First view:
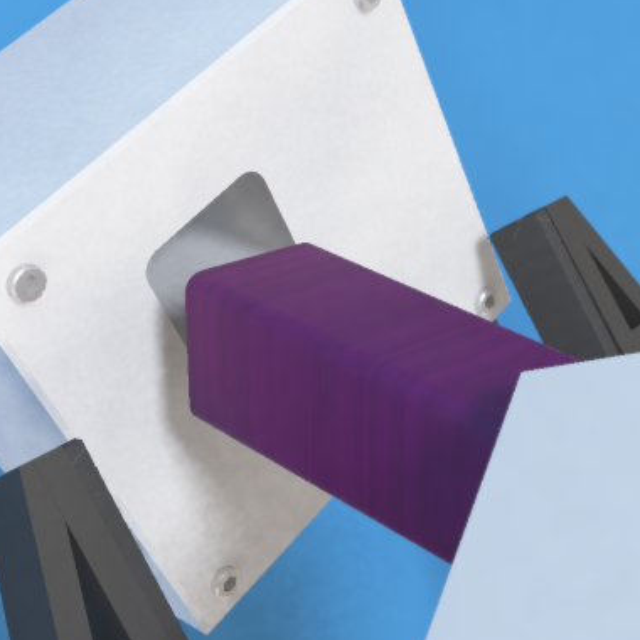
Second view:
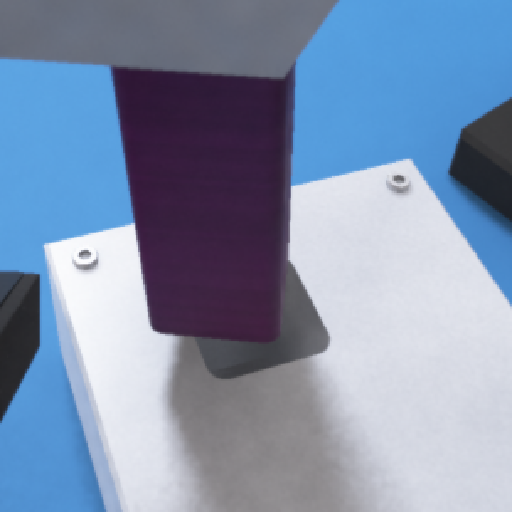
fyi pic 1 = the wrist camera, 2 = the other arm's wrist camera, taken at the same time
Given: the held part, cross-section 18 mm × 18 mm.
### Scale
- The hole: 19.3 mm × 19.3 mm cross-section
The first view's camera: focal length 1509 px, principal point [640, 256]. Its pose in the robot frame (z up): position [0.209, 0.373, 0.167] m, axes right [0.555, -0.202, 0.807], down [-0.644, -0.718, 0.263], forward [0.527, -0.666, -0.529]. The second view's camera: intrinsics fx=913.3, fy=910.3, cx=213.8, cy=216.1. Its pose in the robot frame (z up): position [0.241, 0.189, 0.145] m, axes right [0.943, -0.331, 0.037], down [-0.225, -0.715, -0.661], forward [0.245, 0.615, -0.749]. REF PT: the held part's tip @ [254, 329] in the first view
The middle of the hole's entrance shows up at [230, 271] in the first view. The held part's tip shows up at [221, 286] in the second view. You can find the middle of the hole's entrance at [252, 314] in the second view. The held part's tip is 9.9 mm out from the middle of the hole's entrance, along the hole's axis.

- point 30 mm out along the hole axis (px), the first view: [411, 345]
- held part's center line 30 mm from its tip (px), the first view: [432, 418]
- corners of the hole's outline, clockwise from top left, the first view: [138, 266], [255, 161], [311, 276], [205, 379]
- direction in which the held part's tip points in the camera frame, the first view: [-0.76, -0.28, 0.59]
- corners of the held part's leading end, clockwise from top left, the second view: [168, 233], [290, 242], [279, 344], [146, 332]
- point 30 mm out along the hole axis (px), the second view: [268, 176]
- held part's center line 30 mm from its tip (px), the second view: [213, 128]
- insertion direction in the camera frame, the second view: [-0.04, 0.66, 0.75]
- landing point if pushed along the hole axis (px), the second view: [218, 325]
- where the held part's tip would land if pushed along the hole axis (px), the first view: [198, 305]

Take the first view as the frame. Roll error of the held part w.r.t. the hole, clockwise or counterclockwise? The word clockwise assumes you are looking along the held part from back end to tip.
clockwise

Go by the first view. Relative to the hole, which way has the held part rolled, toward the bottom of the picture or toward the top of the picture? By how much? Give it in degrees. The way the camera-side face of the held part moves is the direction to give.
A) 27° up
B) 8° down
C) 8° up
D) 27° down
A

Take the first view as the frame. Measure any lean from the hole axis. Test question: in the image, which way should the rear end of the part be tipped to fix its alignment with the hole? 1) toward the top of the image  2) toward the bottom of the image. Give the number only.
1

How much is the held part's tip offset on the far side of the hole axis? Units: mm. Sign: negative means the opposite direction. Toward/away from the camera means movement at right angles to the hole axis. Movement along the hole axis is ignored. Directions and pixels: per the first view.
-2

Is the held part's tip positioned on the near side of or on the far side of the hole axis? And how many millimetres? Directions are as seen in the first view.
near side, 2 mm

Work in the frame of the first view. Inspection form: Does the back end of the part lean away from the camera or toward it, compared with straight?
The back end leans 4° toward the camera.

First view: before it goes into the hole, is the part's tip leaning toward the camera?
no
